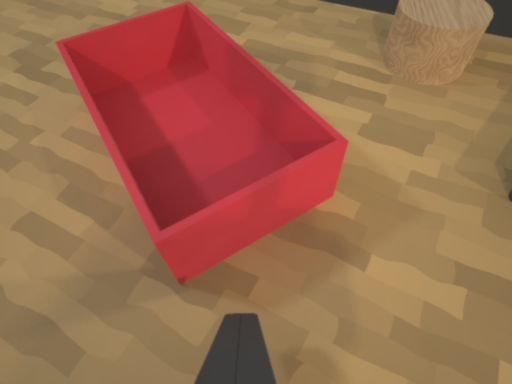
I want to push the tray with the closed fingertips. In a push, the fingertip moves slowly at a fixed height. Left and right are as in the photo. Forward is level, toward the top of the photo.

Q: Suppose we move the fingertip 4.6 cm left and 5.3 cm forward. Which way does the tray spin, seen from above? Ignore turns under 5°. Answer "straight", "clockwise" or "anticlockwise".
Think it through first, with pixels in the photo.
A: The push goes from [241, 319] to [153, 210].
In the photo, it goes mostly up.
The center of mass is at [187, 122]. Projected to the push's height, it's at [185, 114].
The push's line passes left of the center of mass.
Pushing up, left of the center of mass, turns it clockwise.
Answer: clockwise

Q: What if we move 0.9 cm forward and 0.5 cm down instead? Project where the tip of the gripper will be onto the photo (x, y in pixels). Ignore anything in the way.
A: [243, 300]

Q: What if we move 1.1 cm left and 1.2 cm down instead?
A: [218, 327]

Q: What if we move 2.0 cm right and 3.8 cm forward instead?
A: [286, 236]

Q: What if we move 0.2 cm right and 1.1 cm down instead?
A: [247, 325]
